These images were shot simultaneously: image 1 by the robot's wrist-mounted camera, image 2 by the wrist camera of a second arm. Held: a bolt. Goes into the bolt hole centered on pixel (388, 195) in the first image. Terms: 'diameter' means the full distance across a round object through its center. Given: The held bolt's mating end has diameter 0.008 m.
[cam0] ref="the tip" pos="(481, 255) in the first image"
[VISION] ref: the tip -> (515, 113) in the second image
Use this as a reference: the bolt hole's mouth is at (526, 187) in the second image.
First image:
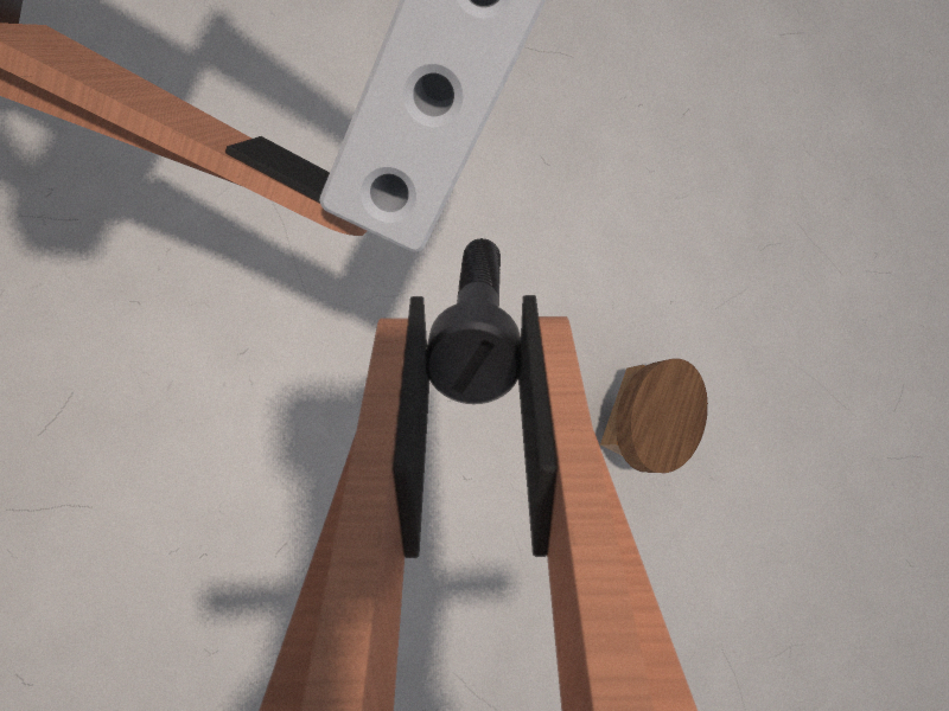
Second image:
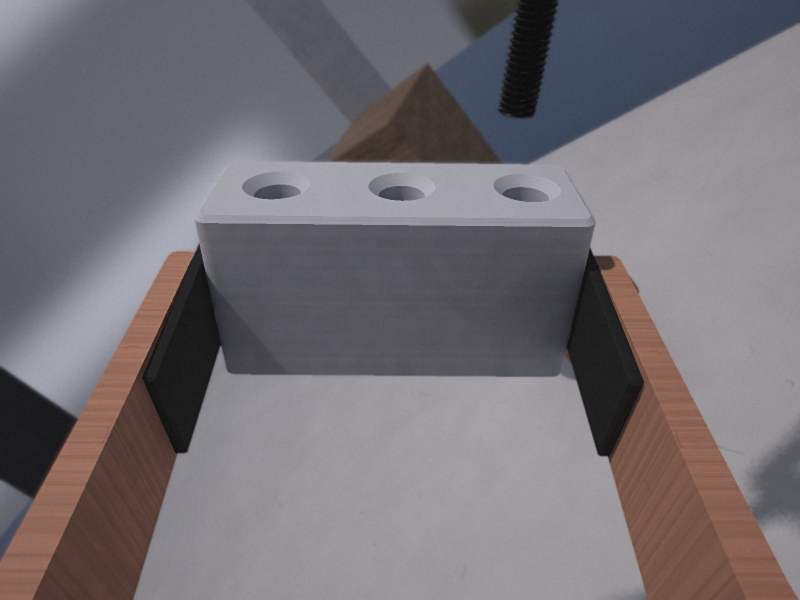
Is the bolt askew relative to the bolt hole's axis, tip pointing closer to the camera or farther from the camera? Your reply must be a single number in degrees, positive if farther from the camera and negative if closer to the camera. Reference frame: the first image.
-3.8

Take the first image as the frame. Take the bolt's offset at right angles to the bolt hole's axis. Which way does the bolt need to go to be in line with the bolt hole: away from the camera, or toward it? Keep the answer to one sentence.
It needs to go toward the camera.
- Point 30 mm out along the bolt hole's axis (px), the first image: (368, 239)
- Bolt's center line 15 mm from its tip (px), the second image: (531, 33)
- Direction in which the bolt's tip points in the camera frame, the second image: [-0.08, 0.81, 0.58]
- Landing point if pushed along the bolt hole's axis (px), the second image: (512, 142)
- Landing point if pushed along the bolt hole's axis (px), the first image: (481, 245)

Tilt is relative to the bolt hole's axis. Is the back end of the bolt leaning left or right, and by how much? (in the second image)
Right, 4.0°

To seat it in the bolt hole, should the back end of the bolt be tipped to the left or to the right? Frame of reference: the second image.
left
